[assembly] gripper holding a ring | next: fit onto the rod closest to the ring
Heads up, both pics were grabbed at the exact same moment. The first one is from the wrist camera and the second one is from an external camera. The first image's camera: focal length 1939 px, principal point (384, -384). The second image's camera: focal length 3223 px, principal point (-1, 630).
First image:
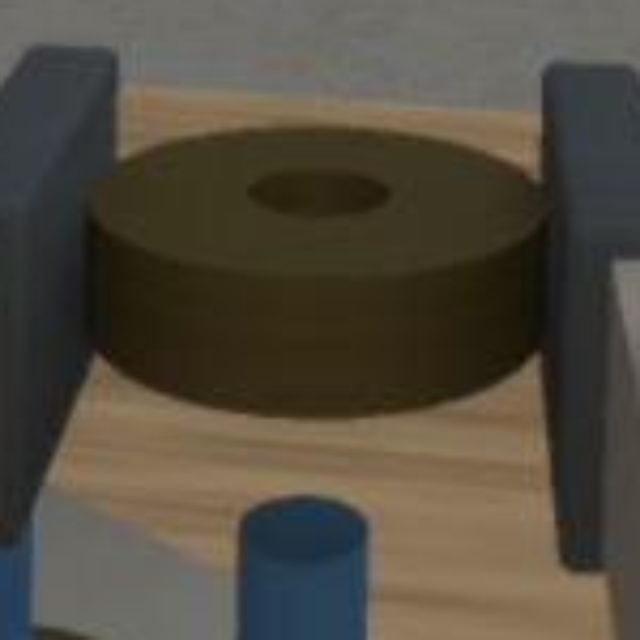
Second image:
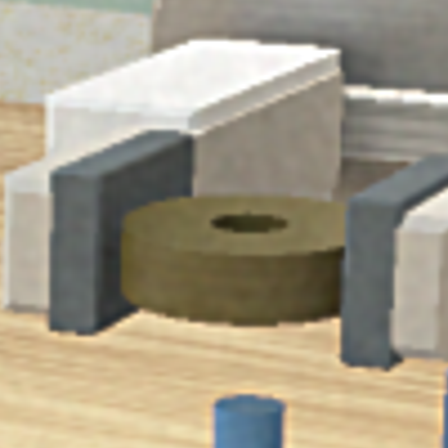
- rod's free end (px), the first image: (303, 528)
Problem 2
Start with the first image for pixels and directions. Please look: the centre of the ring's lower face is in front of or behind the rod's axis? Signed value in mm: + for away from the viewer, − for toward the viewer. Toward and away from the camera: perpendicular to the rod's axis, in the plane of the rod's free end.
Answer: 0.6
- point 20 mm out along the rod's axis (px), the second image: (255, 233)
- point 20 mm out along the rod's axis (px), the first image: (310, 217)
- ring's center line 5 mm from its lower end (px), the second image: (249, 250)
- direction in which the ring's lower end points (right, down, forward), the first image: [-0.02, 1.00, 0.03]
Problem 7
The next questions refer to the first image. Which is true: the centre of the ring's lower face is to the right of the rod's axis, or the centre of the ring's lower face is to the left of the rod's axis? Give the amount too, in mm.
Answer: 0.5 mm right
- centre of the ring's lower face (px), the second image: (248, 293)
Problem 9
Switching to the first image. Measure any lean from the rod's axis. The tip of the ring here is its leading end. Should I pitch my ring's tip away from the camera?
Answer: Yes.
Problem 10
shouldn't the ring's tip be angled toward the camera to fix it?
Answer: no
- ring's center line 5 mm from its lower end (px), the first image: (317, 241)
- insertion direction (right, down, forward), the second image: [-0.01, 0.94, 0.33]
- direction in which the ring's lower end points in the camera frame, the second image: [0.00, 0.93, 0.36]
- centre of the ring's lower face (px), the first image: (315, 320)
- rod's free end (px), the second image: (249, 404)
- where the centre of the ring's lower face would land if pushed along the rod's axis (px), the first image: (311, 524)
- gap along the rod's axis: 13.2 mm
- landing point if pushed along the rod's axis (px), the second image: (244, 405)
